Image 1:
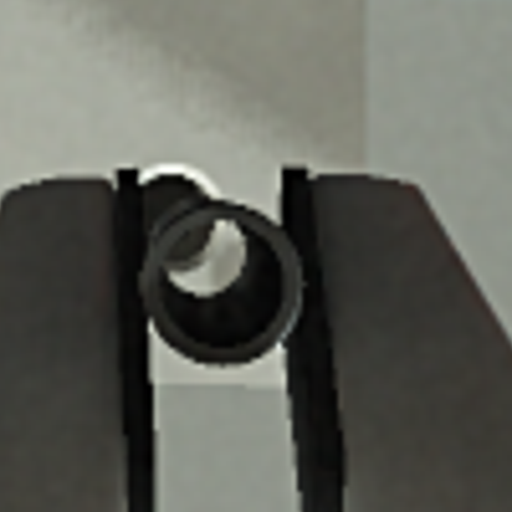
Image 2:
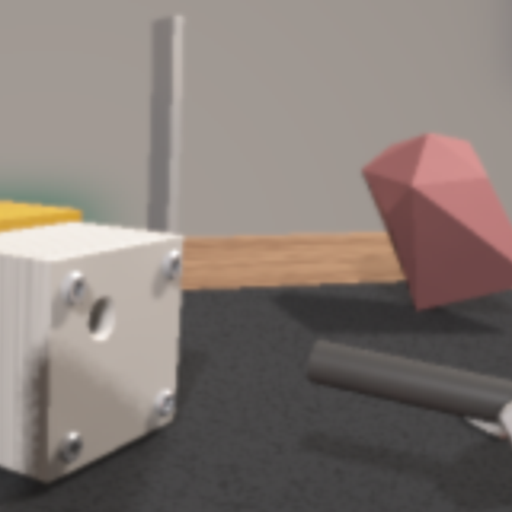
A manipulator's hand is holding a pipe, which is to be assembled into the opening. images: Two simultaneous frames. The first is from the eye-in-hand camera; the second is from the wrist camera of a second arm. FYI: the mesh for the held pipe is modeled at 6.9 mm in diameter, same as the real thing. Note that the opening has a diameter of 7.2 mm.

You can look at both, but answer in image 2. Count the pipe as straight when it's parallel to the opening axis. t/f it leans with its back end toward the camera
false
